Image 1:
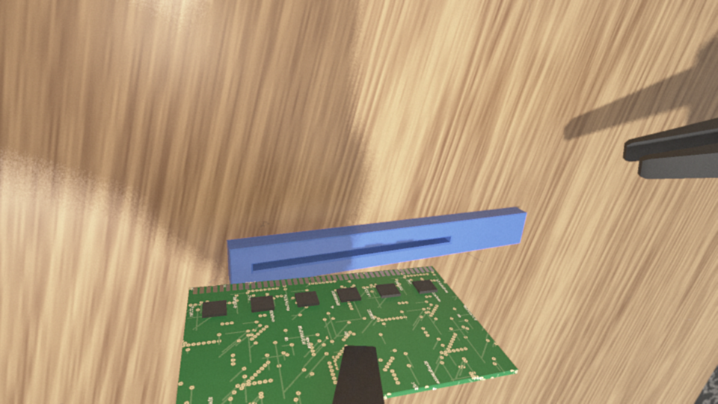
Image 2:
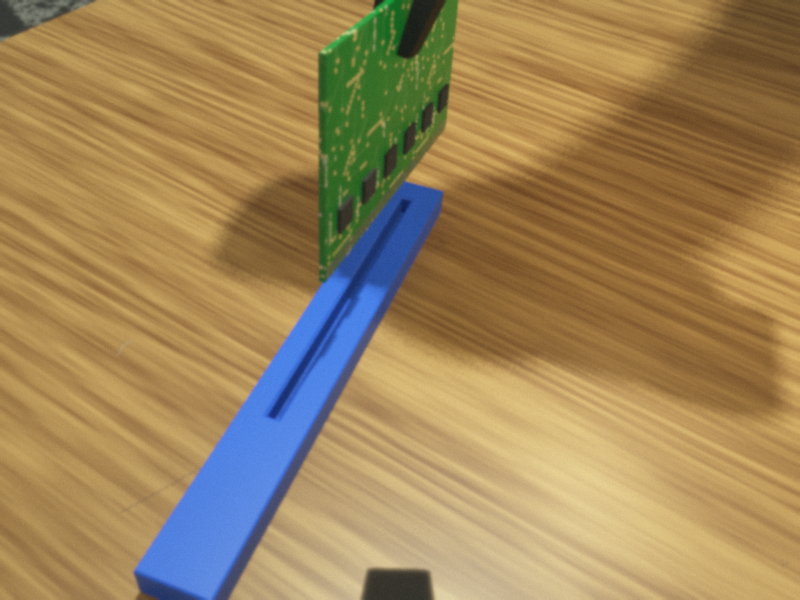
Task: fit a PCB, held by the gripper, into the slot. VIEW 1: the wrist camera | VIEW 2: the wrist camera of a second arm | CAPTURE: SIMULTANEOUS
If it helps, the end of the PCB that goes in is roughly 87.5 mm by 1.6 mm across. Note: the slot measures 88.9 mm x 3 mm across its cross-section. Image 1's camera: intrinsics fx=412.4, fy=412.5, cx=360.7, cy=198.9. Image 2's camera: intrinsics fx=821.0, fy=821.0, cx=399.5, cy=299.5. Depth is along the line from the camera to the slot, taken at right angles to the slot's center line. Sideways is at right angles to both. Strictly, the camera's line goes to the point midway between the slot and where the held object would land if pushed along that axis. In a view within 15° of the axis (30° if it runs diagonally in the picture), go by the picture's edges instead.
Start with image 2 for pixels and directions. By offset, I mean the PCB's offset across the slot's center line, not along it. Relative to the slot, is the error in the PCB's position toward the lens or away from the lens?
Away from the lens
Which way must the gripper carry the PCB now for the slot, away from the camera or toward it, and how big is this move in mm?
Toward the camera, 21 mm.
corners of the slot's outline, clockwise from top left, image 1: (255, 264), (450, 237), (449, 243), (255, 271)
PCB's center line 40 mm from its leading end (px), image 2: (400, 47)
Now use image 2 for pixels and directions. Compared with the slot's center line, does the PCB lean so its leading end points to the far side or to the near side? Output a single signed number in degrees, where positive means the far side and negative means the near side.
-6
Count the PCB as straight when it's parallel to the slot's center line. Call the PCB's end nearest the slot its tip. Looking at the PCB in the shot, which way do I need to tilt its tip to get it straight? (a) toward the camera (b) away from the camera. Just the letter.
b
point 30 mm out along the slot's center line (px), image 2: (351, 199)
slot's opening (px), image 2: (349, 291)
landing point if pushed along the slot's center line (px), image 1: (308, 255)
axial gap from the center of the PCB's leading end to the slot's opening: 17 mm
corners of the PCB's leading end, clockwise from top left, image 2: (438, 130), (443, 131), (329, 278), (322, 277)
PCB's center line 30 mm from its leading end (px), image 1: (343, 334)
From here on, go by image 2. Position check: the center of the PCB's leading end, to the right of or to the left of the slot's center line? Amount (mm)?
right, 10 mm
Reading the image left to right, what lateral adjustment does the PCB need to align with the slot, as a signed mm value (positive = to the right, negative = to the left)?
-10 mm
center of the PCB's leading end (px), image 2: (391, 193)
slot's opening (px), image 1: (362, 252)
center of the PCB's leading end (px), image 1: (321, 277)
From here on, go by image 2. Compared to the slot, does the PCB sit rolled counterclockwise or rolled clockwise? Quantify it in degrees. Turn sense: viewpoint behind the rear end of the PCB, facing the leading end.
clockwise, 1 degree
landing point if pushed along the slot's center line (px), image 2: (388, 241)
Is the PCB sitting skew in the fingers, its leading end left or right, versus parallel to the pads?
right
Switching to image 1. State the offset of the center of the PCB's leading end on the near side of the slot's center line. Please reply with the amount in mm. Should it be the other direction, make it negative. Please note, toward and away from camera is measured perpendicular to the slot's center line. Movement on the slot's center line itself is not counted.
15
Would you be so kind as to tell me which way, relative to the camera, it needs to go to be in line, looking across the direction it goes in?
Away from the camera
